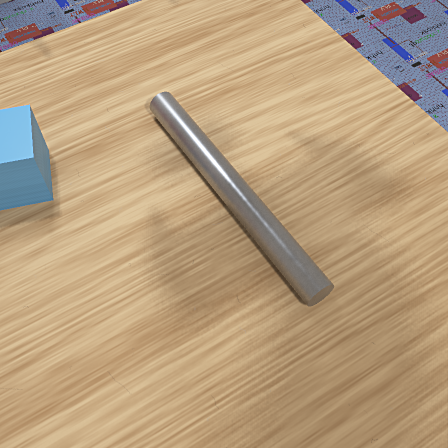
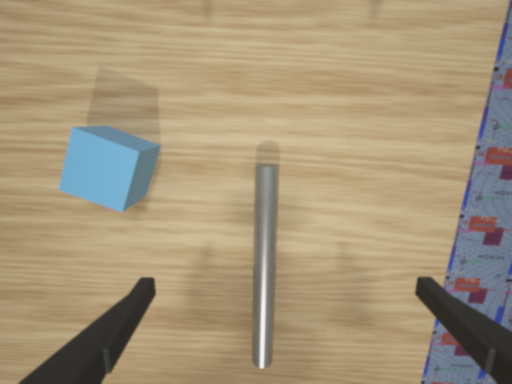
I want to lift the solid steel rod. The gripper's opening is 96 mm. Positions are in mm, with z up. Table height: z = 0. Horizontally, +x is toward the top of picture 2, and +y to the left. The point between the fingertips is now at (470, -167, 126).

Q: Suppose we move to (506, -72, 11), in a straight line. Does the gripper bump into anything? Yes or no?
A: Yes
